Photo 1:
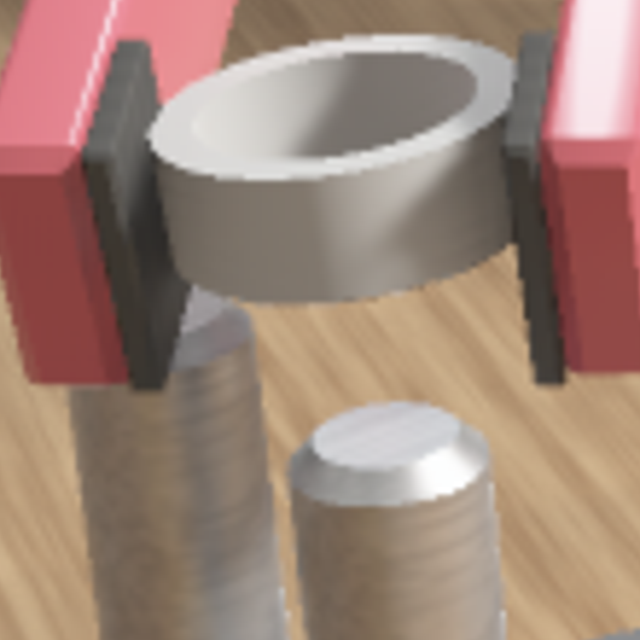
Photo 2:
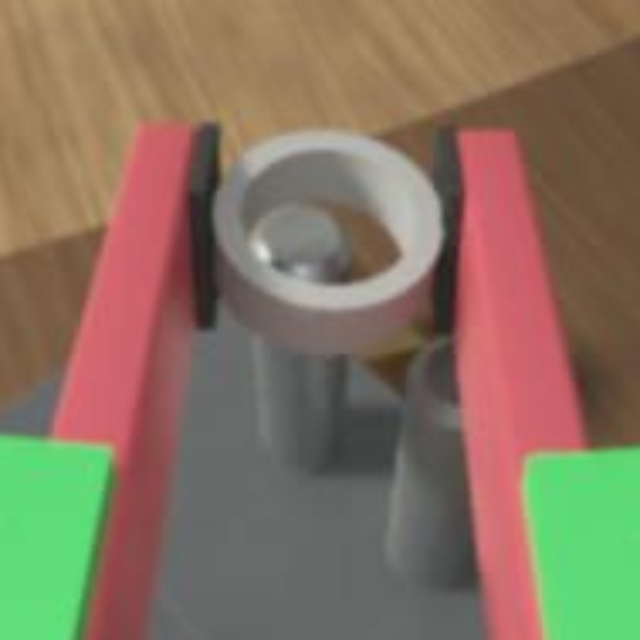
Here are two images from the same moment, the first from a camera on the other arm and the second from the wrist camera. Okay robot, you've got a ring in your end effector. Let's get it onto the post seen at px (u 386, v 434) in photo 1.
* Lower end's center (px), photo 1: (358, 228)
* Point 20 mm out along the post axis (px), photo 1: (360, 175)
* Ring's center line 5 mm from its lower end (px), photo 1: (347, 165)
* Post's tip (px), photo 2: (300, 235)
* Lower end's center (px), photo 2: (322, 264)
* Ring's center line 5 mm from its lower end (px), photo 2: (325, 240)
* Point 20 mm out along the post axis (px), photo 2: (299, 135)
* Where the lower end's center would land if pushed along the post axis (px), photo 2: (321, 312)
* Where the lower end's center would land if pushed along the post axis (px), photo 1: (372, 358)
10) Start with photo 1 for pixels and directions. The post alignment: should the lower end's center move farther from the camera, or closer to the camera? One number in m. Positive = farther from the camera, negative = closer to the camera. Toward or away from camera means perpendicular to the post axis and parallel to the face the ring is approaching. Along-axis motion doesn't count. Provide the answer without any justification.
-0.0129
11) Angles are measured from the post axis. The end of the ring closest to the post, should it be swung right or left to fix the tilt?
It should be swung left.
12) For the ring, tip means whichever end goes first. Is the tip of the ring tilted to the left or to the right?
The tip is tilted to the right.
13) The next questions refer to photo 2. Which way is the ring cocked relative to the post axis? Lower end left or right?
Left
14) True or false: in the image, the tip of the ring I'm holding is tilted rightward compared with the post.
False
